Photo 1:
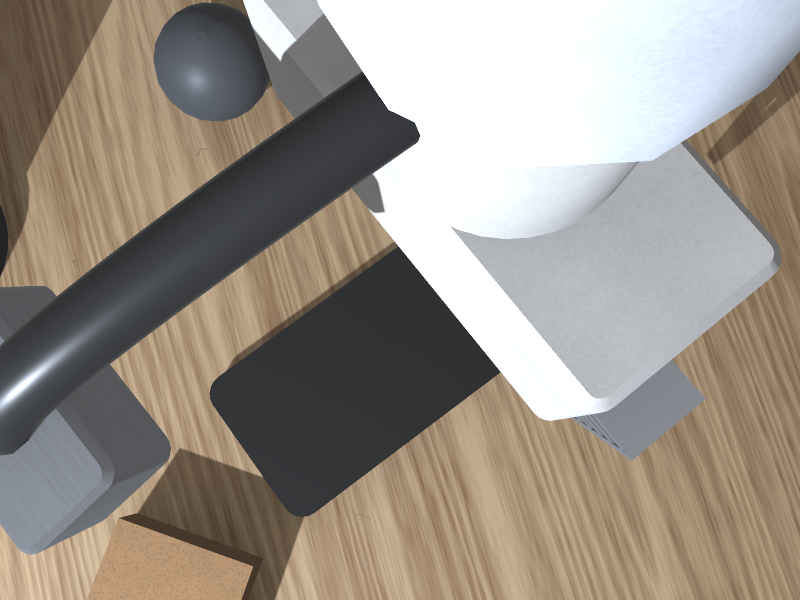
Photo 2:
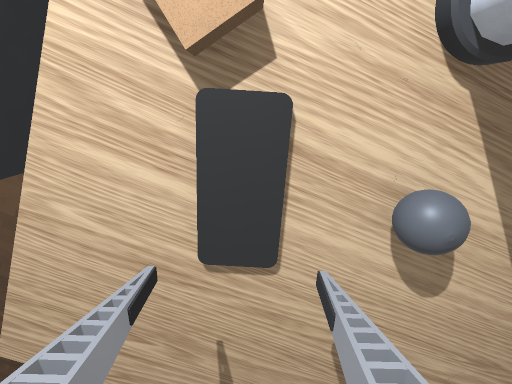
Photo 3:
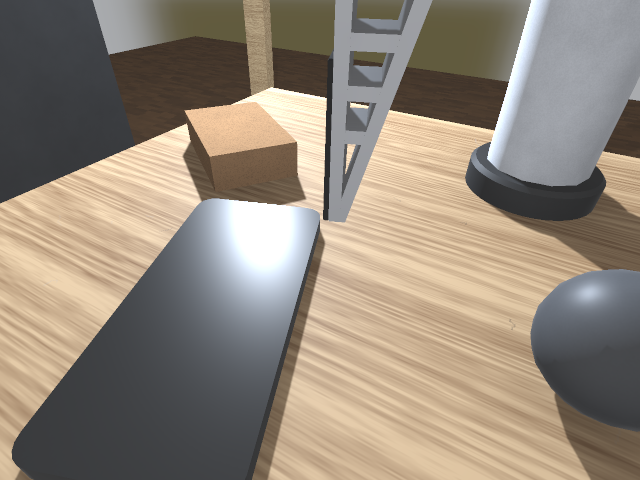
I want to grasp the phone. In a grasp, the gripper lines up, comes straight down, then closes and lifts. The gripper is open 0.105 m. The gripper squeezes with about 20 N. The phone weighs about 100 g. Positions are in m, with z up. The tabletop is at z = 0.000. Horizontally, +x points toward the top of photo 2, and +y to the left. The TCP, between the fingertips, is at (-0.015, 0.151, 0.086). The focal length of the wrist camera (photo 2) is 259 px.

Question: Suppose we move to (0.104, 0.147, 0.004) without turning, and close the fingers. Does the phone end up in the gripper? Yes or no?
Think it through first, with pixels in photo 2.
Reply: Open fingertips: (181, 85) and (310, 89)
Their height above the table: 0.004 m
Way in: clear.
The fingers overlap it by 0.005 m from their tips.
They only catch its edge, so the first finger pushes it aside.
Answer: No

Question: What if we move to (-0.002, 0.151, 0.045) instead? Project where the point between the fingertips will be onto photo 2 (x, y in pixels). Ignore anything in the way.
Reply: (240, 229)

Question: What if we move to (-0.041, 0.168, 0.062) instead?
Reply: (218, 283)
